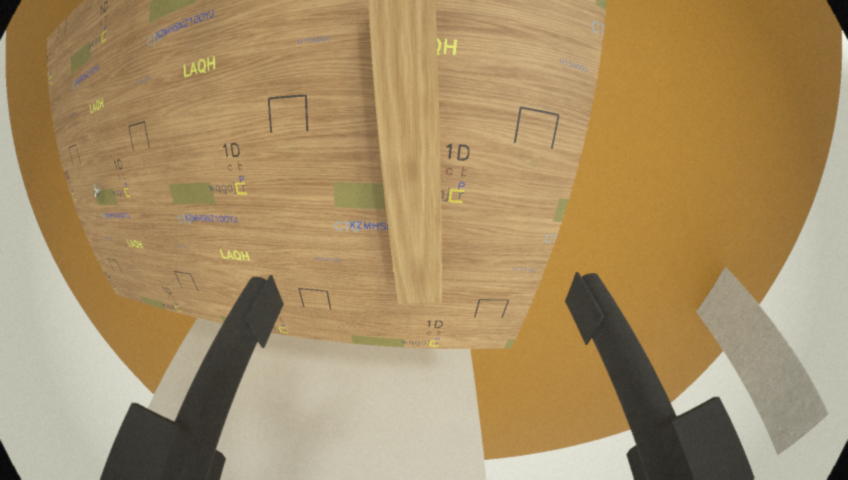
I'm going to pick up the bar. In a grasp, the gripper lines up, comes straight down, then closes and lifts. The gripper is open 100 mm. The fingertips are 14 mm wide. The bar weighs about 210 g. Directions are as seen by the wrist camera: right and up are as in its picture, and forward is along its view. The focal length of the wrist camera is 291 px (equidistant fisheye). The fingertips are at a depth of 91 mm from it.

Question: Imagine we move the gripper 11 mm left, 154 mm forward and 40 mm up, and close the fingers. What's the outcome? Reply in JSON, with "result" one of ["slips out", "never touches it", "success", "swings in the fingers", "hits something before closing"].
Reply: {"result": "success"}

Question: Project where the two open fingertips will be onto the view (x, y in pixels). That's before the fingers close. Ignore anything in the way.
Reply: (352, 213) and (469, 211)

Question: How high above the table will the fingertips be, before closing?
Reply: 15 mm

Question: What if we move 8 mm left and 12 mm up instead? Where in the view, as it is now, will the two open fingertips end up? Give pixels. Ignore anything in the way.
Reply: (257, 255) and (550, 253)

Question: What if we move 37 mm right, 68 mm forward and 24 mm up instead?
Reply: (400, 228) and (570, 227)

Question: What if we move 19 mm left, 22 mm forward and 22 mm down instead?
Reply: (268, 328) and (500, 333)

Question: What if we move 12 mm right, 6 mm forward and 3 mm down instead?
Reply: (315, 297) and (587, 291)
